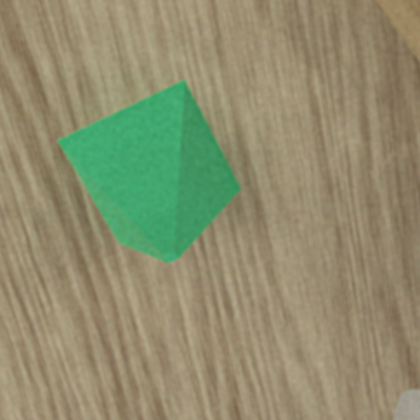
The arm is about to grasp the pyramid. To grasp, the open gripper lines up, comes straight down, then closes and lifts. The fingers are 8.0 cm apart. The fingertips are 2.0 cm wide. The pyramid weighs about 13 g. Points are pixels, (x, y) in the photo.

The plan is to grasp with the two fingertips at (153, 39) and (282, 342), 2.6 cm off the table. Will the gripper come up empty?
No.
